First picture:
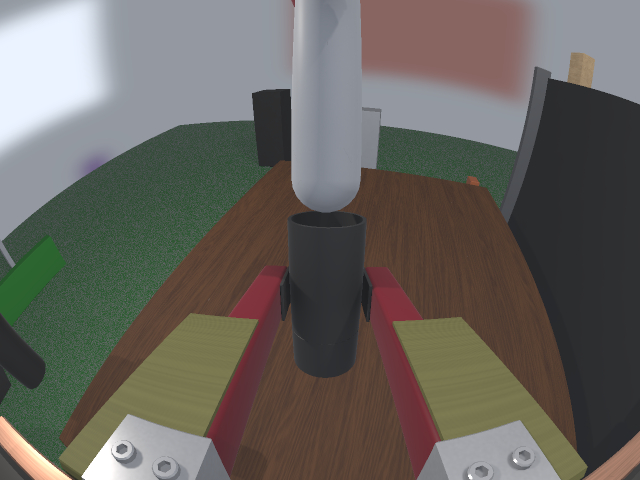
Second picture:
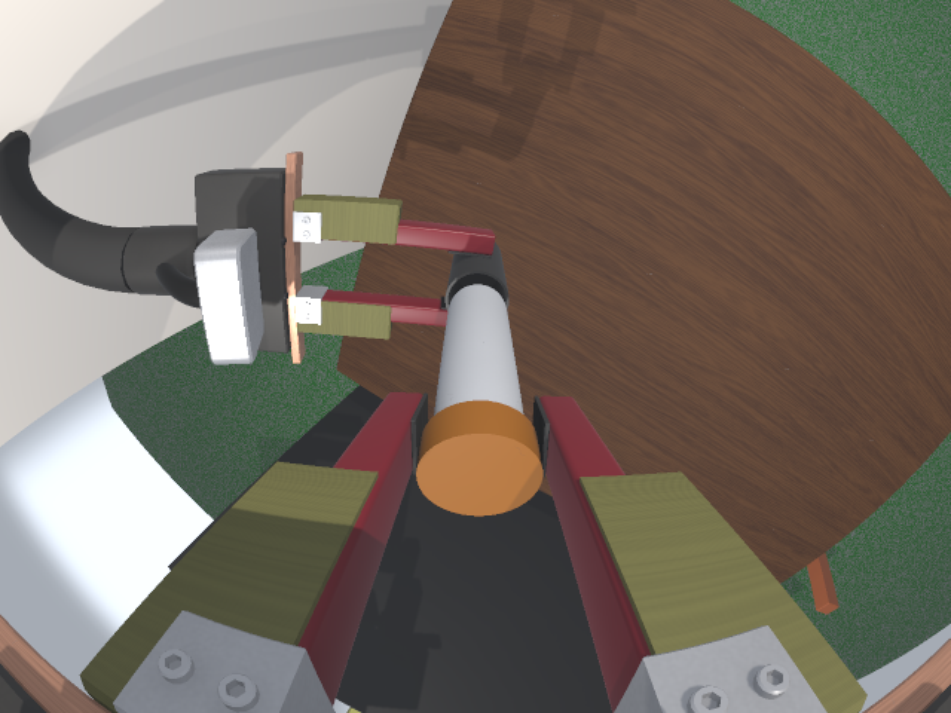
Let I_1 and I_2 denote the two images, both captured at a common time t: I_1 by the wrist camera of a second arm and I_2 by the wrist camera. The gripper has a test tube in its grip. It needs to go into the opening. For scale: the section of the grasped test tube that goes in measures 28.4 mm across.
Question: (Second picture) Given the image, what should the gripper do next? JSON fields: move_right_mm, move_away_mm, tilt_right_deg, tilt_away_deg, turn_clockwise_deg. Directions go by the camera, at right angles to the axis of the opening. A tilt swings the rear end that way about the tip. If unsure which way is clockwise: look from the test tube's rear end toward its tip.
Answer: {"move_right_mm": -0.1, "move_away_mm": 0.6, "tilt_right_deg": 0, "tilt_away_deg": 0, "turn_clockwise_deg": 0}

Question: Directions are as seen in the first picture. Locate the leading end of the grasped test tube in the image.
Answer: (325, 211)

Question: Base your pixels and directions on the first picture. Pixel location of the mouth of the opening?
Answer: (327, 218)

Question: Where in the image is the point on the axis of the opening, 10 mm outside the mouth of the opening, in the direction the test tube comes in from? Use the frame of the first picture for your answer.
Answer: (327, 194)

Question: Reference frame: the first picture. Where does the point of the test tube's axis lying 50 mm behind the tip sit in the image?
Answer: (326, 92)

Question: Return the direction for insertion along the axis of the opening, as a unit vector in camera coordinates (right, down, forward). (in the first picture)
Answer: [-0.01, 0.95, 0.30]

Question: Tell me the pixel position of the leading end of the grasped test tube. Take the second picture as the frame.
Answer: (477, 302)

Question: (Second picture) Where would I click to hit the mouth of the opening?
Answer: (477, 301)

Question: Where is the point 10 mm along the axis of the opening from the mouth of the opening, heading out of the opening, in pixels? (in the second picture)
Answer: (477, 309)

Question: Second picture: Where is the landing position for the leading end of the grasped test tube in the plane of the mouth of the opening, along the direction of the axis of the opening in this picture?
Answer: (477, 299)

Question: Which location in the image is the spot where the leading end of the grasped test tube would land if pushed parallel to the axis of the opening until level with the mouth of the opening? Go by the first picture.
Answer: (325, 218)
